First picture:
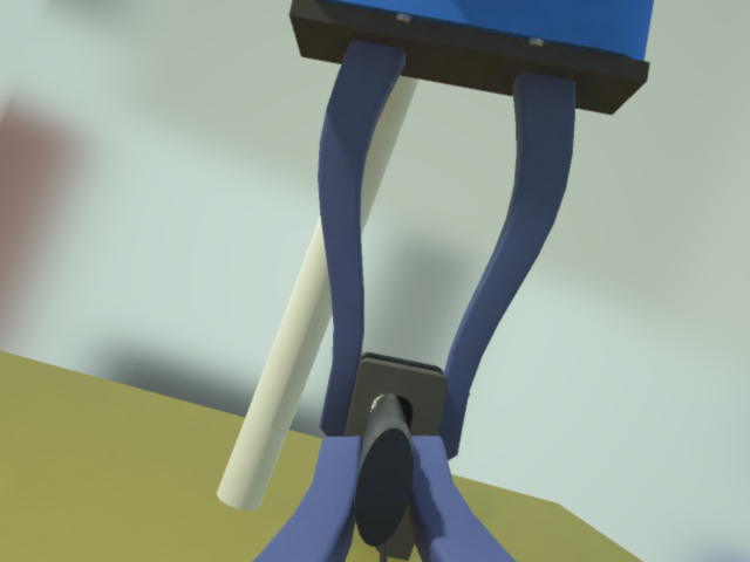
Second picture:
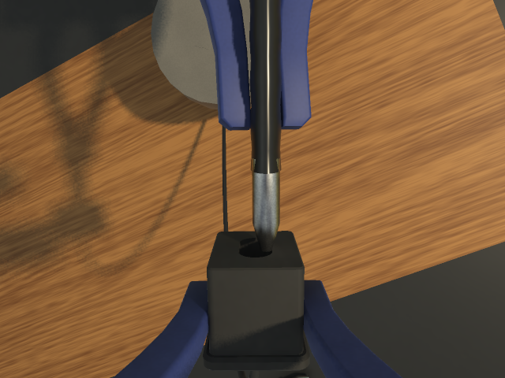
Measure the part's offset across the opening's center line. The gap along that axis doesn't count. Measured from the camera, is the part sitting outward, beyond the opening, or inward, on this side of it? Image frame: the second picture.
Inward
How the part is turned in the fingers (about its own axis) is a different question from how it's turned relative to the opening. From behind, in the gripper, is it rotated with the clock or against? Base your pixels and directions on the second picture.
with
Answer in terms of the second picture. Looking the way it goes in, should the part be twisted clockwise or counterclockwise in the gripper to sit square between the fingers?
It should be twisted counterclockwise in the gripper.
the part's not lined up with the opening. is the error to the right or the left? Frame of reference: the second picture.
to the right
